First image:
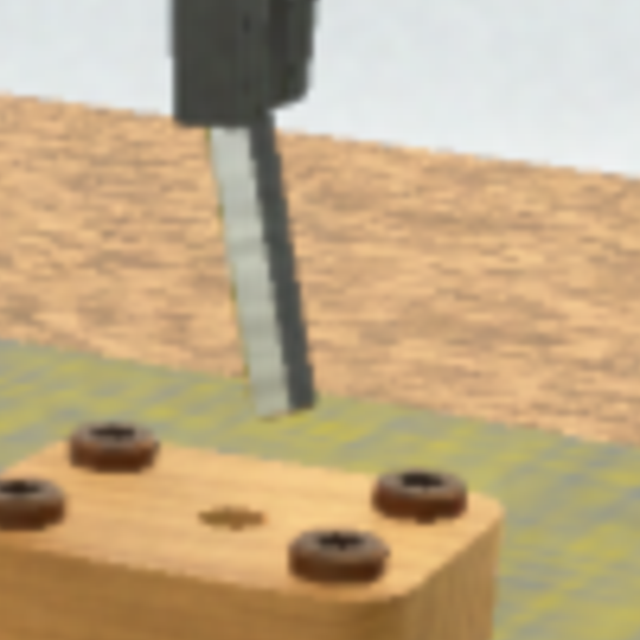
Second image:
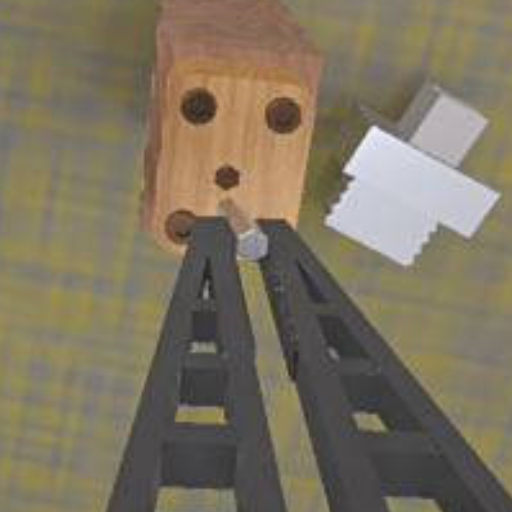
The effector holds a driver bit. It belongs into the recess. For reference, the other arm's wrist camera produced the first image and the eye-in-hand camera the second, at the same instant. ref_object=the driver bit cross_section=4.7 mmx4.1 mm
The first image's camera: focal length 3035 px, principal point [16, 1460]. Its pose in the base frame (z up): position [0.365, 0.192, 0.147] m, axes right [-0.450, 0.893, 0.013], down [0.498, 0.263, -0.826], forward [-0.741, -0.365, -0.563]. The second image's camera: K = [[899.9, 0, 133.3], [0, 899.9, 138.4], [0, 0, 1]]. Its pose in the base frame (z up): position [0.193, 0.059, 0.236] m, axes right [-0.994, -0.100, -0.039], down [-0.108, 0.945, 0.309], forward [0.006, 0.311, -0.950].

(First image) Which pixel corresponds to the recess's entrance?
[233, 518]
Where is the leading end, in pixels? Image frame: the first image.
[284, 411]
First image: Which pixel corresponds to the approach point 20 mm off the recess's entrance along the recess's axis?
[249, 203]
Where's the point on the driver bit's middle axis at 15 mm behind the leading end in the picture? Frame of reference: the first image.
[246, 168]
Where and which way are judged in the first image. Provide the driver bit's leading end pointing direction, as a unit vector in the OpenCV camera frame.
[0.20, 0.87, 0.45]
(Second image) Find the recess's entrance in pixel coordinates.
[227, 177]
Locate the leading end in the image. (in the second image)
[228, 209]
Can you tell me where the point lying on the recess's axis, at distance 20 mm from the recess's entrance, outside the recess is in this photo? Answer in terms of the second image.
[234, 222]
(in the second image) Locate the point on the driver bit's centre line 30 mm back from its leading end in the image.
[249, 242]
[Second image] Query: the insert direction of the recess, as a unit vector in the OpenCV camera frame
[0.04, -0.31, 0.95]
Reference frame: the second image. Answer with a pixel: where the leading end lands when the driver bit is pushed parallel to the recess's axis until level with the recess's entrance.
[226, 193]
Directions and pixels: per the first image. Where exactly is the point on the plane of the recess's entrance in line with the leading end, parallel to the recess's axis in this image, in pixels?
[277, 524]
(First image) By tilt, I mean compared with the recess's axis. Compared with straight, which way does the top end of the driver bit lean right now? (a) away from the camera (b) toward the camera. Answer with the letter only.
a
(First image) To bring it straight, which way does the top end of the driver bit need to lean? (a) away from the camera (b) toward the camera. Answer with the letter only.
b
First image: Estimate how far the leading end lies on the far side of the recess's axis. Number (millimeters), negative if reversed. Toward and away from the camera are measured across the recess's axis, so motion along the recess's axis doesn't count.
-1.0
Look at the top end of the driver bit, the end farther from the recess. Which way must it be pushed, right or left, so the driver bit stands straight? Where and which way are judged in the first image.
Right
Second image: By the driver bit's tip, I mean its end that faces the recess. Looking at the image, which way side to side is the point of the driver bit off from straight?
Left
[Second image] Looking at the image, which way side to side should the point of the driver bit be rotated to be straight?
Right
